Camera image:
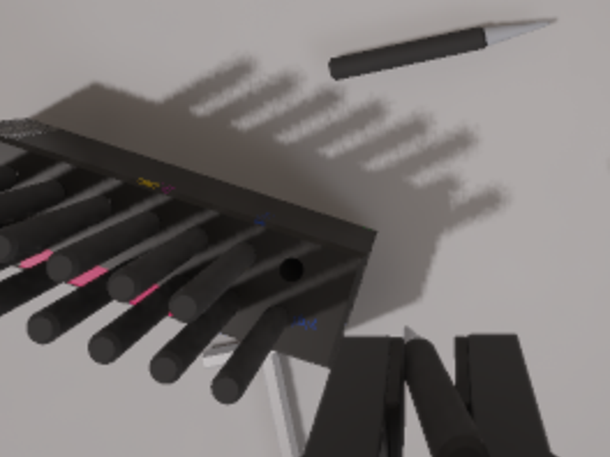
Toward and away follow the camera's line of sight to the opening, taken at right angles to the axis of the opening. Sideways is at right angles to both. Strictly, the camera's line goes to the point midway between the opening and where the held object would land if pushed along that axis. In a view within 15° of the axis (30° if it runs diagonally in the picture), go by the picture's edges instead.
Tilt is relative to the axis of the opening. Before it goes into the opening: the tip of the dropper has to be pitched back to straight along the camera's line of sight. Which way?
Toward the lens
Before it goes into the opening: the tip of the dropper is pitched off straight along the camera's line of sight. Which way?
Away from the lens
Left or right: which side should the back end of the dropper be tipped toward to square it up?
Left
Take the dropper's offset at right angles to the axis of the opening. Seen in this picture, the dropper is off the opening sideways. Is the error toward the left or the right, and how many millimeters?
Toward the right, 29.5 mm
